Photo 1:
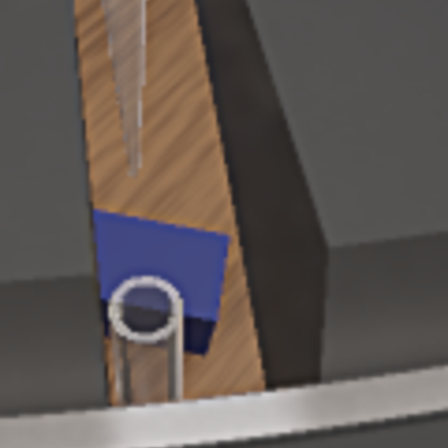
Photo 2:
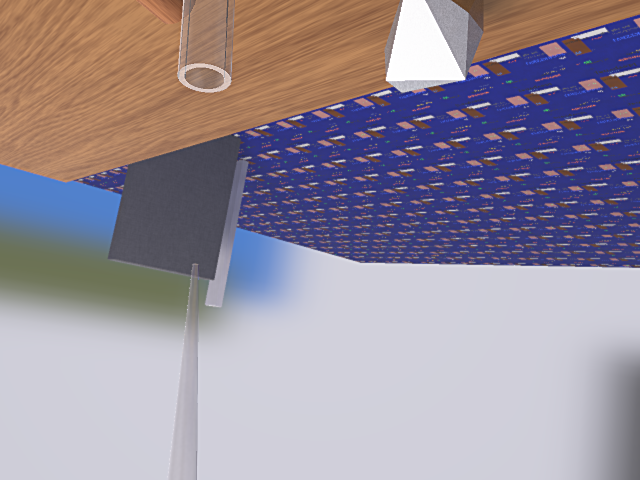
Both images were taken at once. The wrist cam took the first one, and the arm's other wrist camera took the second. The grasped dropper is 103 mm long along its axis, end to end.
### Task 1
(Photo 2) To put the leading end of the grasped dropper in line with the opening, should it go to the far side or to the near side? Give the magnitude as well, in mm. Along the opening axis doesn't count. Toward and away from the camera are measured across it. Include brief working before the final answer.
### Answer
Photo 2: tip at (195, 264), opening at (204, 78)
Photo 1: tip at (134, 173), opening at (145, 309)
Let g be the gap along the axis, d the offset away from photo 2's camera, and s the offset to the right in photo 2
s ≈ 0.5 mm
In photo 2 it looks 37.6 mm out along the axis: 0.85 g + 0.52 d = 37.6
In photo 1 it looks 18.8 mm out along the axis: 0.44 g + 0.89 d + 0.15 s = 18.8
Solving: g = 45.0 mm, d = -1.2 mm
Answer: 1.2 mm to the far side
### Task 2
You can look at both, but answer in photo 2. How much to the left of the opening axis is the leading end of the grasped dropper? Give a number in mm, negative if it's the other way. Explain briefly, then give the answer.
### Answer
Tip at (195, 264), opening at (204, 78)
Gap along the axis ≈ 44.5 mm
Pushed straight in, it lands at (206, 76)
Its miss has a component of 2.1 px right
Scale that way ≈ 4.43 px/mm
Offset = 2.1 / 4.43 = 0.5 mm
Answer: -0.5
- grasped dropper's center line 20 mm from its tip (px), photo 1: (129, 89)
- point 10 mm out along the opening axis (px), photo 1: (144, 281)
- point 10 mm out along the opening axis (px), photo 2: (202, 117)
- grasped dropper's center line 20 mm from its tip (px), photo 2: (189, 362)
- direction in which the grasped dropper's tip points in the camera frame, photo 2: [0.00, -0.96, 0.28]
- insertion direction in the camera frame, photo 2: [0.00, -0.96, 0.28]
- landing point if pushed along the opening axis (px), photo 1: (142, 314)
